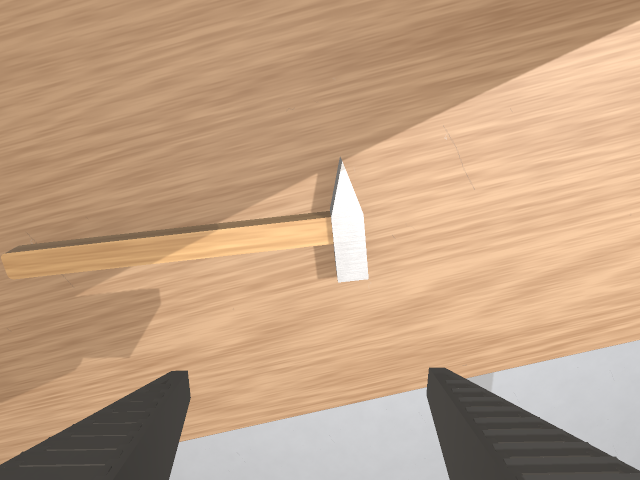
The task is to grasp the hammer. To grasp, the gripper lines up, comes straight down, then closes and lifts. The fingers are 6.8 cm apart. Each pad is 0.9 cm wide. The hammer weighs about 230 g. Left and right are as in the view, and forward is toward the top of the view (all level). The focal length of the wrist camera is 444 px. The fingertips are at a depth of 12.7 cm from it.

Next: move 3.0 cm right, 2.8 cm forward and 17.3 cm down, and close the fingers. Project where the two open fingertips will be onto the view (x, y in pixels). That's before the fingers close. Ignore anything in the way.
(301, 172) and (408, 172)

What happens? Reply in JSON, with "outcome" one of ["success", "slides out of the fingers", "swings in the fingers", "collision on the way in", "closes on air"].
{"outcome": "success"}
